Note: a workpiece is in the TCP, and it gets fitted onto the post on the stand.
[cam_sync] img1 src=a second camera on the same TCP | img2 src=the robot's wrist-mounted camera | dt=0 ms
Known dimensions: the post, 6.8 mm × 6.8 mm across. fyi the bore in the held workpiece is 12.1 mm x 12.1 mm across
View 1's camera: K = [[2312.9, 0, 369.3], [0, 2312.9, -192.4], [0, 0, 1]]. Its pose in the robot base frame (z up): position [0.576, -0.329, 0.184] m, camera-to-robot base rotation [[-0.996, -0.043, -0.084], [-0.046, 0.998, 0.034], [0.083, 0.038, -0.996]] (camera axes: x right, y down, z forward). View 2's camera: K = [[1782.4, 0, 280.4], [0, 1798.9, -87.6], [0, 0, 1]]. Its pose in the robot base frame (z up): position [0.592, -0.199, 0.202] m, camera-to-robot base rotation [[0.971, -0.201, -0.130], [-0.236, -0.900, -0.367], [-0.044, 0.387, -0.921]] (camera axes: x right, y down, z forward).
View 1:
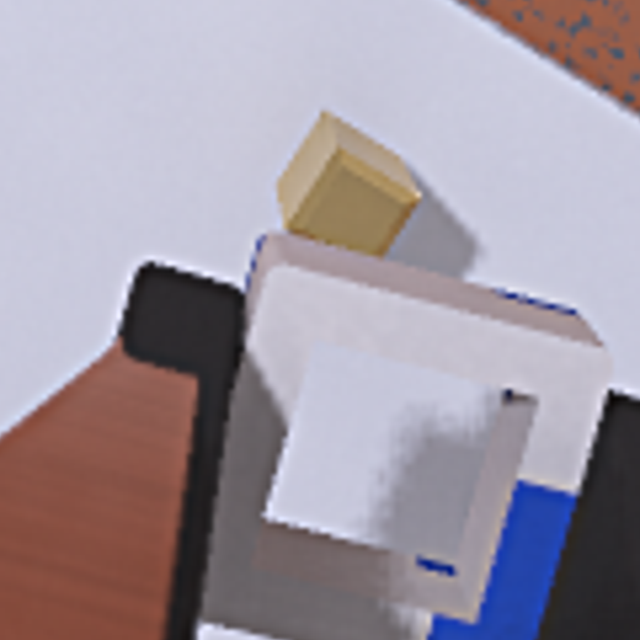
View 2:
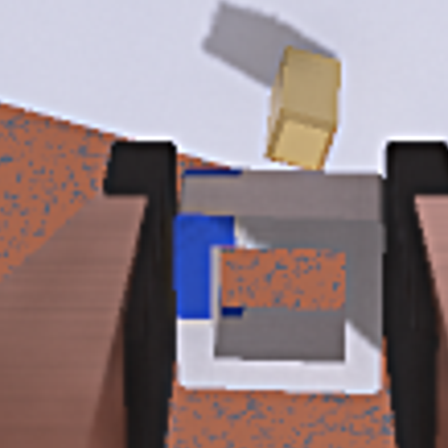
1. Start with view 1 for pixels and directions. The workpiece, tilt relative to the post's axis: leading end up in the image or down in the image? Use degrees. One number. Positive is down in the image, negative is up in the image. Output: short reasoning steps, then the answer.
Leading end at [379, 433]
10 mm back along its center line: [399, 494]
If it were straight, that would be at [396, 494]
The difference has a component of 0.3 px up in the image
At about 19.54 px/mm, that's 0.3 / 19.54 = 0.0 mm
Its back end leans asin(0.0 / 10) = 0° that way
So: 0
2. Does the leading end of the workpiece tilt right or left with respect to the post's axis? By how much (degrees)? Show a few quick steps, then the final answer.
Leading end at [379, 433]
10 mm back along its center line: [399, 494]
If it were straight, that would be at [396, 494]
The difference has a component of 3.2 px right
At about 19.7 px/mm, that's 3.2 / 19.7 = 0.2 mm
Its back end leans asin(0.2 / 10) = 1° that way, so its leading end points left
So: left, 1°
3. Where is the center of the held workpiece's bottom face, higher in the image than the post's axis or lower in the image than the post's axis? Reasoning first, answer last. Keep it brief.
Leading end at [379, 433], post at [354, 216]
Gap along the axis ≈ 29.9 mm
Pushed straight on, it lands at [340, 298]
Its miss has a component of 81.1 px down in the image
Scale that way ≈ 14.65 px/mm
Offset = 81.1 / 14.65 = 5.5 mm
So: lower
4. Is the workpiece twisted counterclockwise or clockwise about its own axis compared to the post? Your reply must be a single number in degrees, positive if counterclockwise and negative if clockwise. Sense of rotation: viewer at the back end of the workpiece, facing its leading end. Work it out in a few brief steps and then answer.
Across its leading end, its midline runs from [214, 391] to [541, 475]
Matched to the post, that would run from [235, 345] to [520, 520]
So it's rolled about 17° counterclockwise
So: 17
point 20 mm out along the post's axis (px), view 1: [379, 289]
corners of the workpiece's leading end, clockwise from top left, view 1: [261, 225], [588, 312], [494, 637], [166, 556]
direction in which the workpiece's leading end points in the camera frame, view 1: [-0.10, -0.04, 0.99]
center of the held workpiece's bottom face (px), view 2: [283, 254]
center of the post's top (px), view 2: [301, 145]
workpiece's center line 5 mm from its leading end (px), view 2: [280, 285]
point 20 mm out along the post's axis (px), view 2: [294, 246]
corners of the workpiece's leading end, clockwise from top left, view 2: [183, 165], [384, 171], [380, 339], [187, 333]
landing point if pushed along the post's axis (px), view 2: [295, 100]
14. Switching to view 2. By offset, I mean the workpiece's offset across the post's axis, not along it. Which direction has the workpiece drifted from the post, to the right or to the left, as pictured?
It has drifted to the left.
